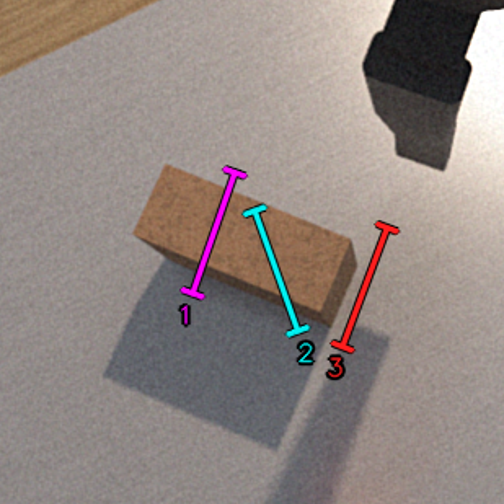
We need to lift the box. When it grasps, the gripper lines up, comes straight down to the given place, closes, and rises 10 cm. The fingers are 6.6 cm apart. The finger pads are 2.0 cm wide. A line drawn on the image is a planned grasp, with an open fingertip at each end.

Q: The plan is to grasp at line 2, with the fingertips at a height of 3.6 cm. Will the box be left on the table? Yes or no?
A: Yes
